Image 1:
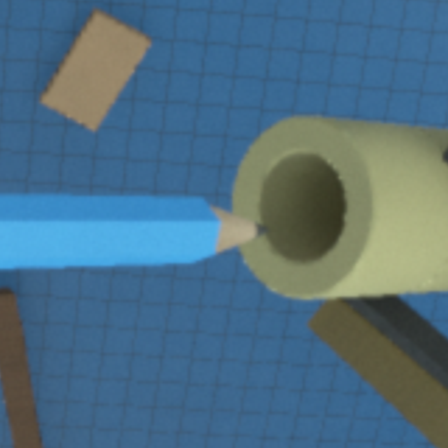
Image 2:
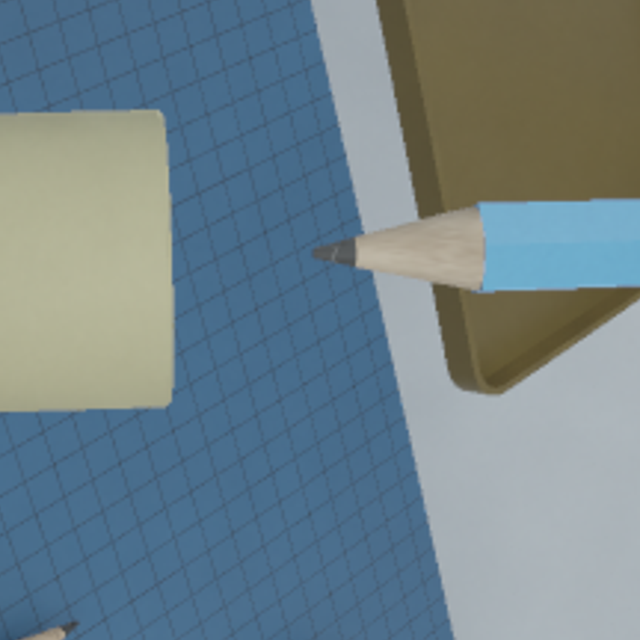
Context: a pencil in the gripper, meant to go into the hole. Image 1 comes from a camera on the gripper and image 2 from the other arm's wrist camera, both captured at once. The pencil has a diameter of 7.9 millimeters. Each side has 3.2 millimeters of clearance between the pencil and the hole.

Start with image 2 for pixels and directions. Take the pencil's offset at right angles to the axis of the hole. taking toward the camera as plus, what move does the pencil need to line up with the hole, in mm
-4 mm

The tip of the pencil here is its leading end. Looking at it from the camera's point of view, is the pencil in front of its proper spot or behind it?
front
